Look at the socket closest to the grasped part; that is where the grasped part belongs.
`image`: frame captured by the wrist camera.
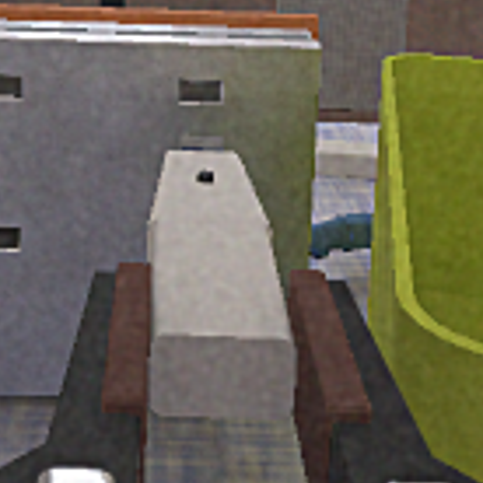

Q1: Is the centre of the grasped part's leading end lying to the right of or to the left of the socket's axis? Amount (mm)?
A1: 2.7 mm left

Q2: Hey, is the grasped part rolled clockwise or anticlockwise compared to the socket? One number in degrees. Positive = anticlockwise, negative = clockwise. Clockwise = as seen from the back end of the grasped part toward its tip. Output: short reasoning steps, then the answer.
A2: Across its tip, its midline runs from (180, 144) to (219, 146)
Matched to the socket, that would run from (180, 144) to (219, 146)
So it's rolled about 0°
Answer: 0

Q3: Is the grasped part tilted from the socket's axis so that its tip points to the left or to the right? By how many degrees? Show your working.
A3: Tip at (200, 145)
50 mm back along its center line: (210, 253)
If it were straight, that would be at (221, 253)
The difference has a component of 11.0 px to the left
At about 6.14 px/mm, that's 11.0 / 6.14 = 1.8 mm
Its back end leans asin(1.8 / 50) = 2° that way, so its tip points to the right
Answer: 2 degrees right

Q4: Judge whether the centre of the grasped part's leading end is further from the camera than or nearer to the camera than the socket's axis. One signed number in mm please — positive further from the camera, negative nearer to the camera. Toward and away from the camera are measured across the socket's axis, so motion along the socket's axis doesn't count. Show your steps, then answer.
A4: Tip at (200, 145), socket at (200, 92)
Gap along the axis ≈ 15.1 mm
Pushed straight in, it lands at (195, 123)
Its miss has a component of 28.5 px further from the camera
Scale that way ≈ 4.16 px/mm
Offset = 28.5 / 4.16 = 6.9 mm
Answer: +6.9
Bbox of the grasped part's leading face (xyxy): [180, 135, 220, 155]
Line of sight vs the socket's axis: 17 degrees
